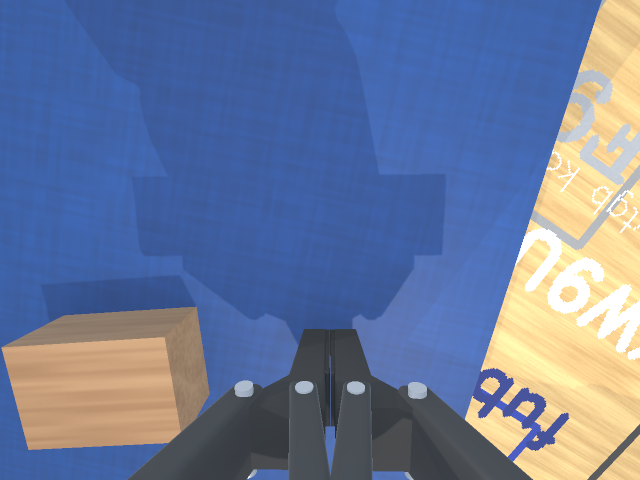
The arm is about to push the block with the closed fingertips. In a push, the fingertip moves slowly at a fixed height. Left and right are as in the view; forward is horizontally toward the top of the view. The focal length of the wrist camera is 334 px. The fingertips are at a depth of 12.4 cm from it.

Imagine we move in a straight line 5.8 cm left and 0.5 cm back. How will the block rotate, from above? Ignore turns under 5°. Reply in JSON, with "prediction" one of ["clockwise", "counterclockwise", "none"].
{"prediction": "none"}

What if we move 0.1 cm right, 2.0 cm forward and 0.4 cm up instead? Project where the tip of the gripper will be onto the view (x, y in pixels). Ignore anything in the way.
[334, 304]

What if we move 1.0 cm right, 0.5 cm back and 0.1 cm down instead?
[357, 363]

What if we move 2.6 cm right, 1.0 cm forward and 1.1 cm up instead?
[408, 342]

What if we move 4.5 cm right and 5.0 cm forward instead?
[462, 218]
